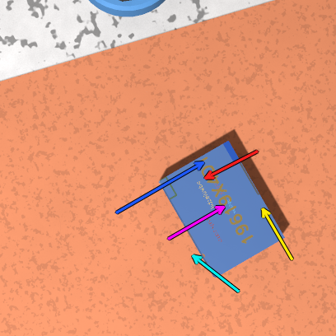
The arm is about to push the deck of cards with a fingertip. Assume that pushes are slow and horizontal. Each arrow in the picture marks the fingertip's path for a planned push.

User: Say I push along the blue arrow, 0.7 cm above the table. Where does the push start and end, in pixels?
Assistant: From [116, 212] to [202, 162]

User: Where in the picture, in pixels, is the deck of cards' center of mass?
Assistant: [220, 209]

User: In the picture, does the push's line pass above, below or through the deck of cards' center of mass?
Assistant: Above it

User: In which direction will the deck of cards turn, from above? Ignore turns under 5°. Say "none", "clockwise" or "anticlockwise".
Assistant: clockwise
